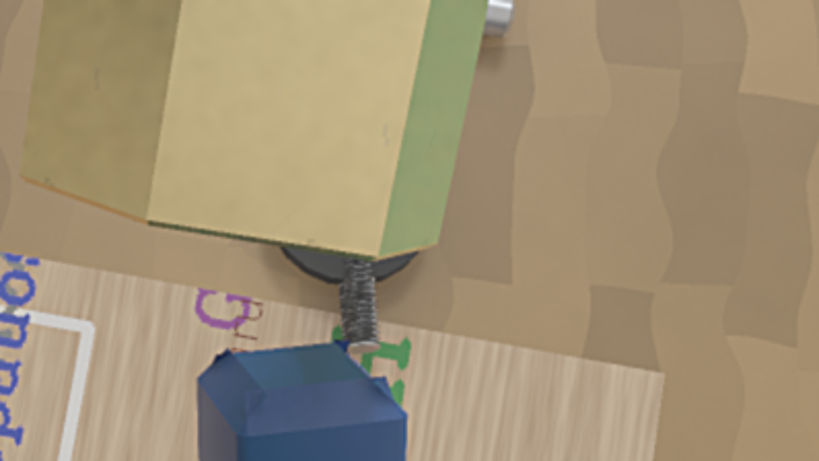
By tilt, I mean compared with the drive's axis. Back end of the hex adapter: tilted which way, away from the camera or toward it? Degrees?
Away from the camera, 9°
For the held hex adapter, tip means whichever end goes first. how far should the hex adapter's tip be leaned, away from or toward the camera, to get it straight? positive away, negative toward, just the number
+9°
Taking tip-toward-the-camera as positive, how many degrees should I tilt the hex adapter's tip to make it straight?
-9 degrees
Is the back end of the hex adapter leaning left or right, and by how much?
Right, 11°
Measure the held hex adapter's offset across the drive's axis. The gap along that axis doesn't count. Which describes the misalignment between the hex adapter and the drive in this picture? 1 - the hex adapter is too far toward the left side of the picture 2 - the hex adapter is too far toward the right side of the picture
1
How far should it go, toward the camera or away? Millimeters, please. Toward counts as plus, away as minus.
-1 mm
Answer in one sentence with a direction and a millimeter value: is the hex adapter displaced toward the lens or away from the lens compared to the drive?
It is displaced 1 mm toward the lens.
